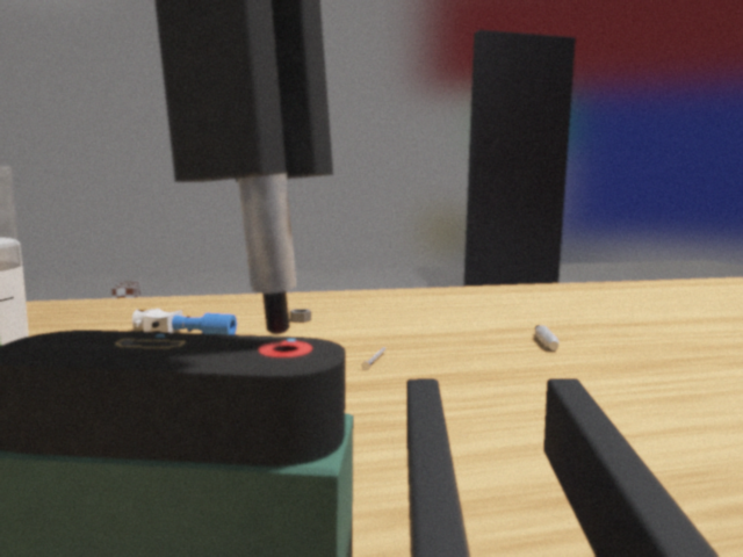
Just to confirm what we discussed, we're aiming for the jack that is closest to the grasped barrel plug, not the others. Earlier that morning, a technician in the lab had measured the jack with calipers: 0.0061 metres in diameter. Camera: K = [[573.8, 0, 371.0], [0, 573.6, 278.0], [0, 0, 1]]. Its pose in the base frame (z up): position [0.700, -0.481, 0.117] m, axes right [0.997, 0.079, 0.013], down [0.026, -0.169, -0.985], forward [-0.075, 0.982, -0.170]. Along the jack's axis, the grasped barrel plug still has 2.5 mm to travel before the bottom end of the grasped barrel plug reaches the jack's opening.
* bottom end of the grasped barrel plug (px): (278, 331)
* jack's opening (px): (285, 348)
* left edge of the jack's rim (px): (271, 349)
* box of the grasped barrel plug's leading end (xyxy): [270, 328, 286, 334]
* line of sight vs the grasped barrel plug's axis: 69 degrees
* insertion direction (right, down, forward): [-0.01, 0.99, 0.17]
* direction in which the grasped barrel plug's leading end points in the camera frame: [0.05, 0.96, 0.29]
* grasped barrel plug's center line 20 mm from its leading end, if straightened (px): (277, 245)
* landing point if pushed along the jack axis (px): (278, 342)
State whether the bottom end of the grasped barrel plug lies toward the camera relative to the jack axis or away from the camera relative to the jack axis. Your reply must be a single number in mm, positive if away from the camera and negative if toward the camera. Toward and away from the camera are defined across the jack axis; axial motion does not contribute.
5.5
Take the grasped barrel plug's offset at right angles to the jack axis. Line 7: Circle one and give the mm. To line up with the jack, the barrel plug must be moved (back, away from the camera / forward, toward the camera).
Forward, toward the camera, 5.5 mm
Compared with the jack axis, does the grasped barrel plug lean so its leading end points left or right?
right
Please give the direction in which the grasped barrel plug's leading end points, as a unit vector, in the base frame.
[0.05, 0.13, -0.99]
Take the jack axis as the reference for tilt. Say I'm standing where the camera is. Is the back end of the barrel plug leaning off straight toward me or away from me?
Toward
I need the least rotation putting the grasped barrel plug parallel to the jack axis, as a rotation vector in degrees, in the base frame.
[-7, 3, 0]
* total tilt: 8 degrees
